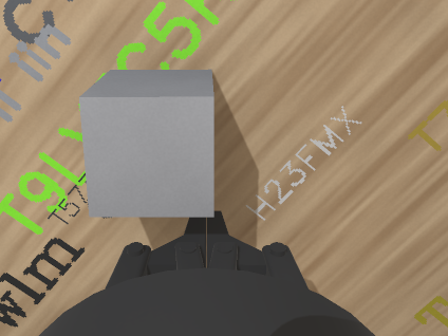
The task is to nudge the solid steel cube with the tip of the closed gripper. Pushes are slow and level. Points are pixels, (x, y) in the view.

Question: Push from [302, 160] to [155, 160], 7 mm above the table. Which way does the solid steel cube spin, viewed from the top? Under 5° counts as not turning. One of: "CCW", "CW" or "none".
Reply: CW
